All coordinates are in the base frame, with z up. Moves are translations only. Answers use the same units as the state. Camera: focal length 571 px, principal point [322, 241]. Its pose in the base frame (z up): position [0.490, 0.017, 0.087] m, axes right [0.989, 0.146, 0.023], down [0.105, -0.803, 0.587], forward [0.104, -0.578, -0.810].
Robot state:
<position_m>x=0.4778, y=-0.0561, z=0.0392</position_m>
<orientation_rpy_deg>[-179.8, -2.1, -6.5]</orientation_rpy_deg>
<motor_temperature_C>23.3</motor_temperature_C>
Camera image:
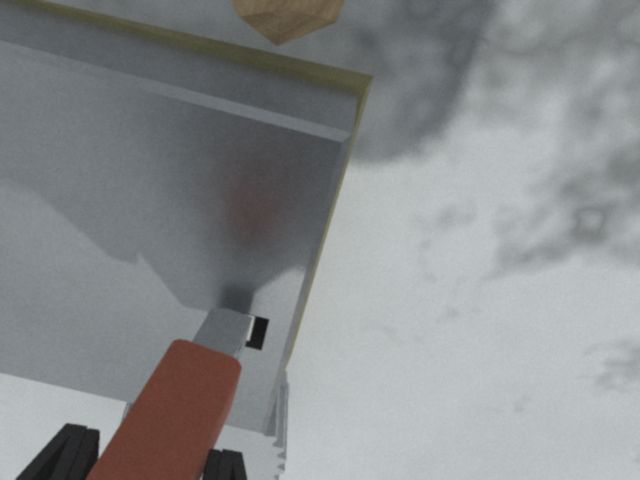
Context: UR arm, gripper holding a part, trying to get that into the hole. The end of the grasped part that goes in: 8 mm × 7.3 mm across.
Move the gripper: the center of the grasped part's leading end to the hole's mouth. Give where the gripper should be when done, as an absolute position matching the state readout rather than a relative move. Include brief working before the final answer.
Now at x=0.4778, y=-0.0561, z=0.0392
Move by x=0.0028, y=-0.0037, z=-0.0029
x: 0.4778 + 0.0028 = 0.4806
y: -0.0561 - 0.0037 = -0.0598
z: 0.0392 - 0.0029 = 0.0363
Final answer: x=0.4806, y=-0.0598, z=0.0363
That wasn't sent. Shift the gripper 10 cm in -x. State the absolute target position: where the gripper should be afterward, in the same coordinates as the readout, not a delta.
x=0.3778, y=-0.0561, z=0.0392
